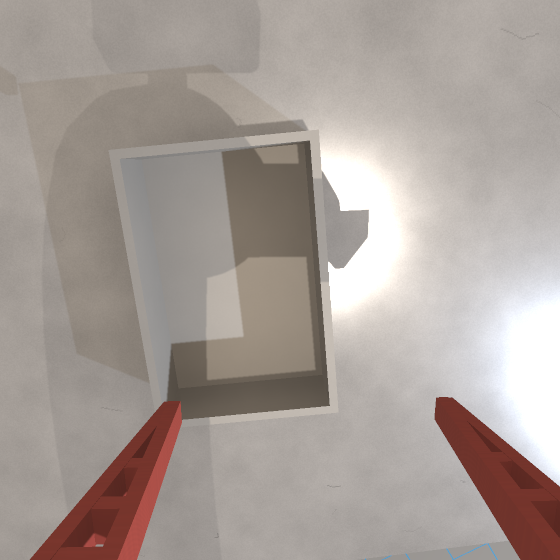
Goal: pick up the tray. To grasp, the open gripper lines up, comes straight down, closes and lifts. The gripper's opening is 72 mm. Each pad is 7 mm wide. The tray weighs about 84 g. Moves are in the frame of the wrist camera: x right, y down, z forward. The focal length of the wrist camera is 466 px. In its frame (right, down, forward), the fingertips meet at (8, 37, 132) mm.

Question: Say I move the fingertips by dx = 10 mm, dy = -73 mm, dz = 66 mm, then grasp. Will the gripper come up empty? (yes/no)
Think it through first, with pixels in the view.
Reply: Open fingertips: (237, 194) and (407, 193)
Their height above the table: 40 mm
Way in: clear.
Between the pads: nothing. They close 3 mm short of it.
Answer: yes
